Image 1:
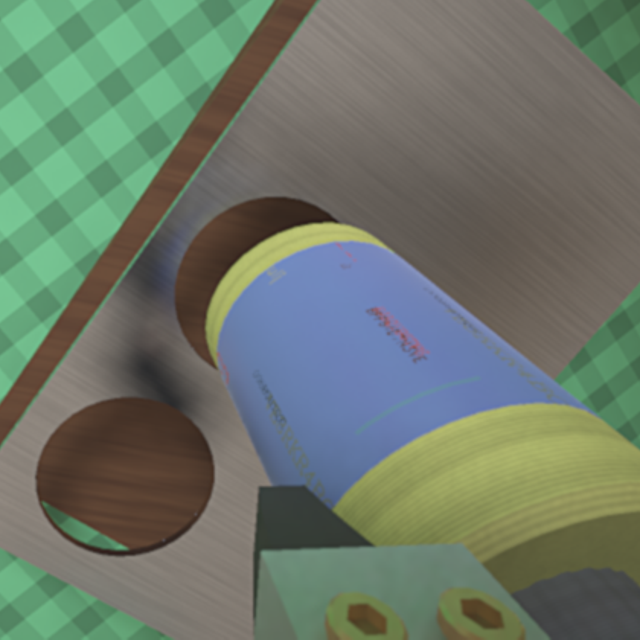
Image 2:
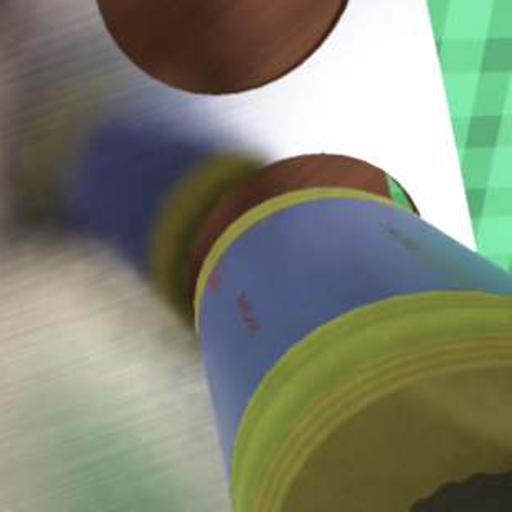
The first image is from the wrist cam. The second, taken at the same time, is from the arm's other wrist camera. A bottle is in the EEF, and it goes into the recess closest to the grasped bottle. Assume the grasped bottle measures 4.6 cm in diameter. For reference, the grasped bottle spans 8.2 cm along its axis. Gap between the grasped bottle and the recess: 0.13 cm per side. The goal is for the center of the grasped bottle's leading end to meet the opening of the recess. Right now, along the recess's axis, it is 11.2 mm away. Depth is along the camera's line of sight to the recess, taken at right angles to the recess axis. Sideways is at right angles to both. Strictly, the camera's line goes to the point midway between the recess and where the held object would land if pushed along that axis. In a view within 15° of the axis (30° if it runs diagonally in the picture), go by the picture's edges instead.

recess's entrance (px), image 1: (269, 292)
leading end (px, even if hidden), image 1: (299, 309)
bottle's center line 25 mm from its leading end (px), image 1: (354, 380)
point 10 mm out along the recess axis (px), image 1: (283, 304)
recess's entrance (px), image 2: (309, 272)
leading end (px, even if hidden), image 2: (324, 309)
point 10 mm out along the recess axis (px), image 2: (336, 294)
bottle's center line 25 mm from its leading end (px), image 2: (366, 369)
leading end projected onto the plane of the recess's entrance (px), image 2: (294, 282)
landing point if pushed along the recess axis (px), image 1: (282, 295)
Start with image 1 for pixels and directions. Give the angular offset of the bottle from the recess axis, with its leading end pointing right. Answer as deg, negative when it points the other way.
-4.6
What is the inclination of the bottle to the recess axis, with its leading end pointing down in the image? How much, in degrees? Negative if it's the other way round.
-15.7
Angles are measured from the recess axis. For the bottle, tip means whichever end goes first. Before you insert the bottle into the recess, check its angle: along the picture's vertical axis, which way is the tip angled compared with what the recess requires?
Up
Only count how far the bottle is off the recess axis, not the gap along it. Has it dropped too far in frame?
Yes
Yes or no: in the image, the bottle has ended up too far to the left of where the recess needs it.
No
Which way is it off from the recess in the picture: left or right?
Right
